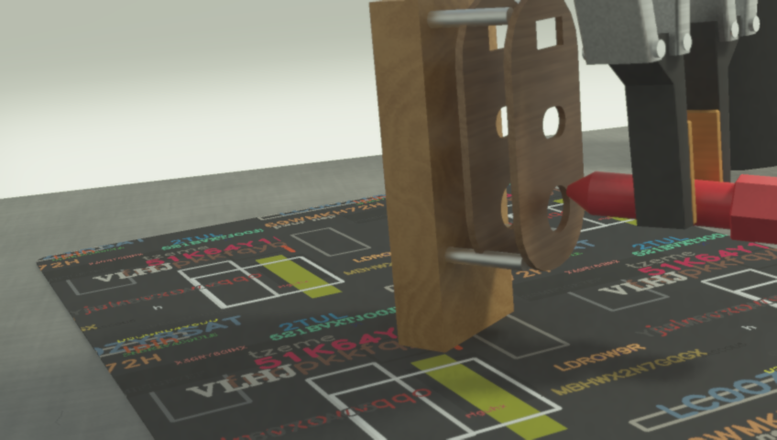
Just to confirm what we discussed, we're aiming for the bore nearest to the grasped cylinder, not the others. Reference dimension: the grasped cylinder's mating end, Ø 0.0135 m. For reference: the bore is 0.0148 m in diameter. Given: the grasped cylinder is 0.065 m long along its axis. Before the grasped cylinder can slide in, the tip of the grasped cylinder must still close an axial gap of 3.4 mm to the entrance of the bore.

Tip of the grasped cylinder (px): (567, 190)
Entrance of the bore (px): (559, 209)
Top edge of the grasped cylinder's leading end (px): (568, 185)
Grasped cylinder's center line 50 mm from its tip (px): (736, 206)
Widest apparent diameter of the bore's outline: 48 px
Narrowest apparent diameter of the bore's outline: 22 px
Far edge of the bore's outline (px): (569, 209)
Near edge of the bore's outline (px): (547, 208)
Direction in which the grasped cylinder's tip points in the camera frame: [-0.90, -0.11, 0.42]
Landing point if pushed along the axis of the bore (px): (558, 189)

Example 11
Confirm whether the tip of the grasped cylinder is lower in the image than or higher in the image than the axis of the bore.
Higher

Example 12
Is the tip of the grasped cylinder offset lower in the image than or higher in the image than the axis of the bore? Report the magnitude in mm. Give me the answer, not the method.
Higher, 6 mm

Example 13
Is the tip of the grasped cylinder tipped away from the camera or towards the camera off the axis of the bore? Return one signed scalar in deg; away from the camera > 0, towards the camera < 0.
-11

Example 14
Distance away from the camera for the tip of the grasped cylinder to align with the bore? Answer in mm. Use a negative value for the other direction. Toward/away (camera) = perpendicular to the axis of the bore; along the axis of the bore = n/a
+1

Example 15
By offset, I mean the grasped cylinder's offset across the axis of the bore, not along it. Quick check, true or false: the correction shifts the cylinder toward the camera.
False

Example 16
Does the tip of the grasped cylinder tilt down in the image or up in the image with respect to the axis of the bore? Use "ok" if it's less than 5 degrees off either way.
ok

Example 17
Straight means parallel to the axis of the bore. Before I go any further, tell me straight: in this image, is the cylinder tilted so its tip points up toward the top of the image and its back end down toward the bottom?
Yes
